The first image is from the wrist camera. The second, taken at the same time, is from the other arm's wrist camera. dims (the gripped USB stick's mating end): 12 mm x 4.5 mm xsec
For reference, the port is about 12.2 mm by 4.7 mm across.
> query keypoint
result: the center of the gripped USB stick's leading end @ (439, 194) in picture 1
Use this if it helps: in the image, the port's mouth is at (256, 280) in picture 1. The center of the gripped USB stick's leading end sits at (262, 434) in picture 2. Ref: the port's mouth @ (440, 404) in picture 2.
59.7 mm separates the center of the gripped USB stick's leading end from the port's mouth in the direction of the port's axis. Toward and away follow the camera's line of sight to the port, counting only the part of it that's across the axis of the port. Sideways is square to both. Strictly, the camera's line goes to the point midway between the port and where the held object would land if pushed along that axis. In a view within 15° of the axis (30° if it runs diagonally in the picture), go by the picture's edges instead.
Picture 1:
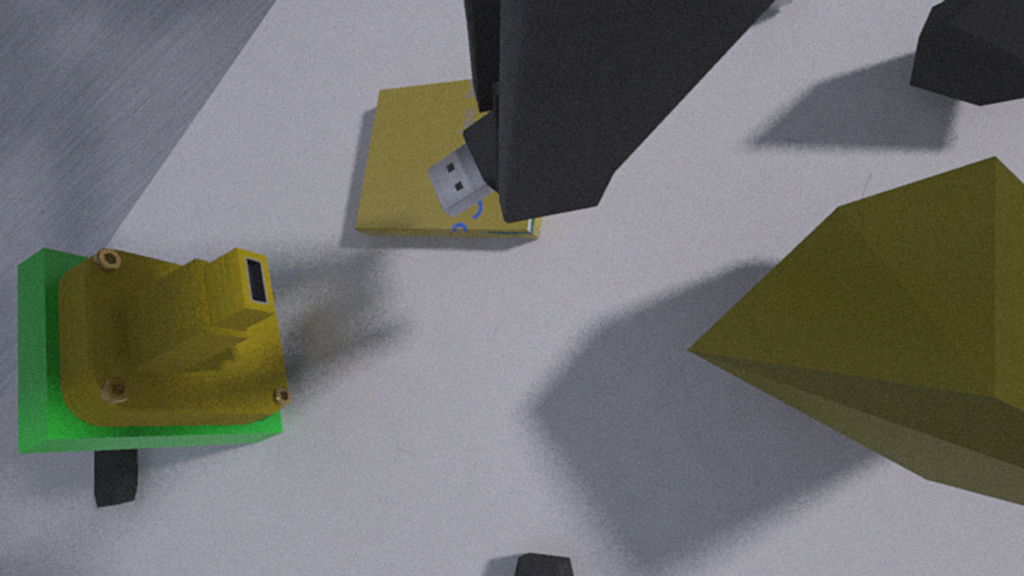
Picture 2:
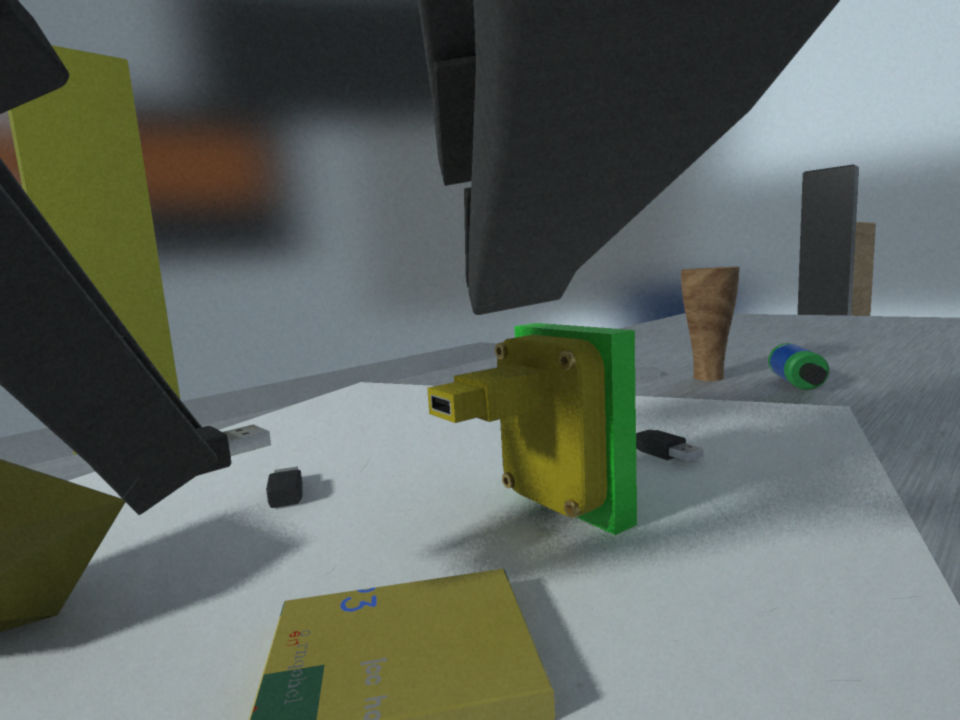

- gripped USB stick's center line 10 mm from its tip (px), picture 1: (475, 170)
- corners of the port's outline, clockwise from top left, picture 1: (246, 258), (260, 262), (266, 303), (252, 300)
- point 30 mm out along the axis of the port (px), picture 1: (342, 234)
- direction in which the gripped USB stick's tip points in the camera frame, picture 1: [-0.82, 0.49, 0.29]
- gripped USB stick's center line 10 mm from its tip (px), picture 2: (228, 443)
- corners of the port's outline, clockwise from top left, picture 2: (431, 395), (449, 401), (450, 414), (432, 408)
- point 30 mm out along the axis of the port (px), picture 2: (361, 422)
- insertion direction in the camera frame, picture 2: [0.81, -0.15, 0.56]
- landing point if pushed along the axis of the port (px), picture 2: (434, 397)
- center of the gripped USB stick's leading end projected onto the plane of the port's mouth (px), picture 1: (252, 293)
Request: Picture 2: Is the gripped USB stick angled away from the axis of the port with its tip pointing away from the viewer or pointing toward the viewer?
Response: away
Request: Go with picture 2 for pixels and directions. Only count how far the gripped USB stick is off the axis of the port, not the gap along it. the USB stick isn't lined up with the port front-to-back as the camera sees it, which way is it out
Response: back, away from the camera
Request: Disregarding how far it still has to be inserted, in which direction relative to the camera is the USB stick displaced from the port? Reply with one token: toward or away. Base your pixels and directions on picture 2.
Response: away
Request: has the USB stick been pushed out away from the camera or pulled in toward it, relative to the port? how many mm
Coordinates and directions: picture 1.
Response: pulled in toward the camera, 3.9 mm
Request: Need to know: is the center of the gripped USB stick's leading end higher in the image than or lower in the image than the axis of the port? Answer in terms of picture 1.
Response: lower
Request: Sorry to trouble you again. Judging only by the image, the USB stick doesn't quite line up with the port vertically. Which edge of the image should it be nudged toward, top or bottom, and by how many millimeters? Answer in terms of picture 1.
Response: Top, 2.4 mm
